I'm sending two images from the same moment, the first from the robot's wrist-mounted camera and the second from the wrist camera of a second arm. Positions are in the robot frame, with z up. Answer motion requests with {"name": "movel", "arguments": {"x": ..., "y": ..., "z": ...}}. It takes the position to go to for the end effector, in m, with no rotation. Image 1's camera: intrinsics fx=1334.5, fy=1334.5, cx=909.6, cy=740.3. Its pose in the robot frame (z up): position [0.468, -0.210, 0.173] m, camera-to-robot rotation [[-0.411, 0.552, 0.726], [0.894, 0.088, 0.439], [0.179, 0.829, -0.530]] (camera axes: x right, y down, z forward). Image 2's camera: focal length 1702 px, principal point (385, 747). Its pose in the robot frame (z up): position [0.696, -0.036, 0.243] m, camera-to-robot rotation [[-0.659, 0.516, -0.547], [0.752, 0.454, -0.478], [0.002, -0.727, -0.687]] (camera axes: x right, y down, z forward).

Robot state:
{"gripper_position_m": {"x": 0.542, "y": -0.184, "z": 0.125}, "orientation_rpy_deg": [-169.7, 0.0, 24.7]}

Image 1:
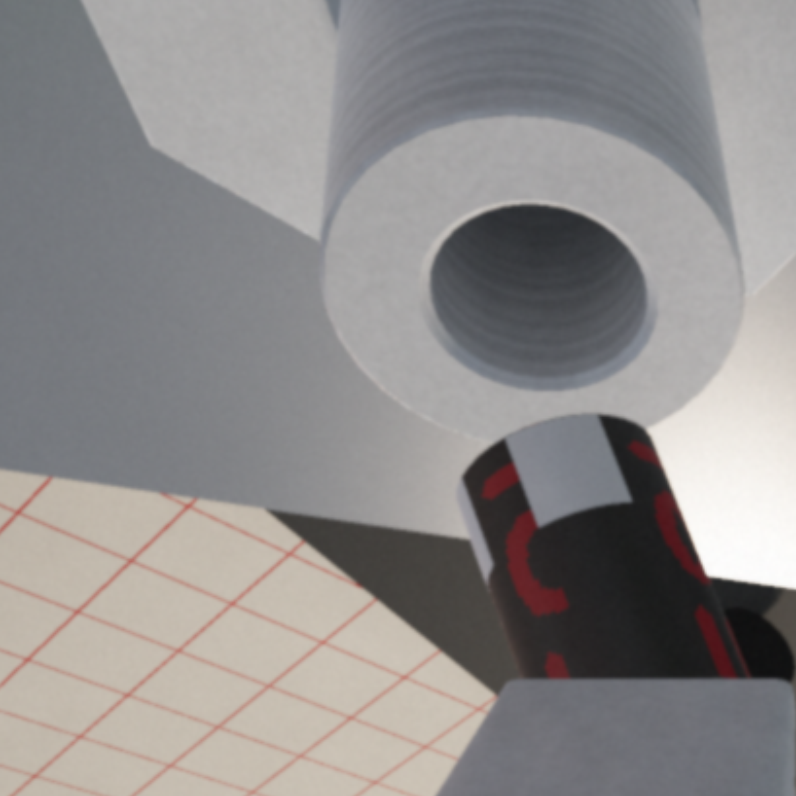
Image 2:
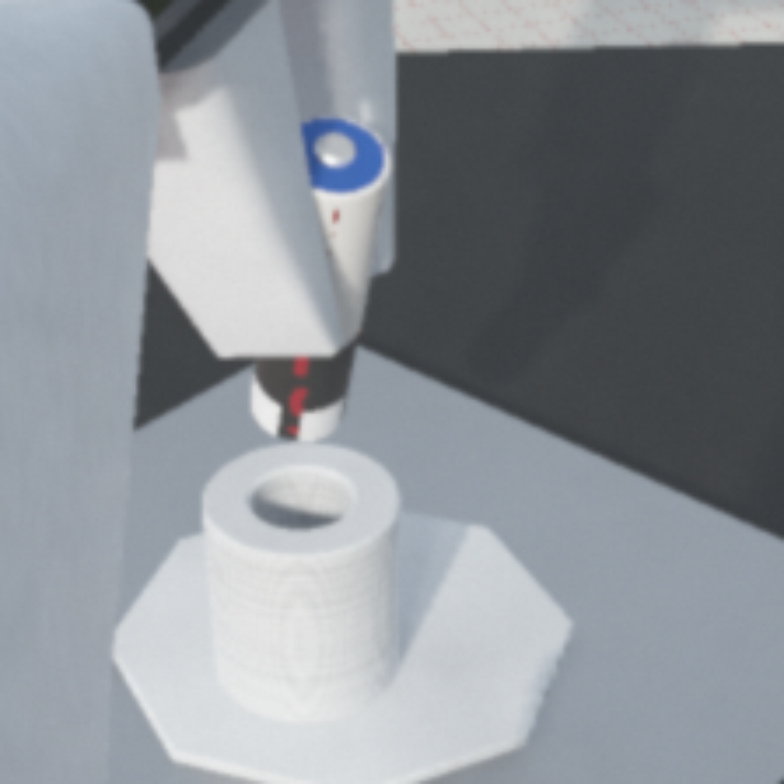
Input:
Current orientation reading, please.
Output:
[-169.7, 0.0, 24.7]
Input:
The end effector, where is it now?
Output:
{"x": 0.542, "y": -0.184, "z": 0.125}
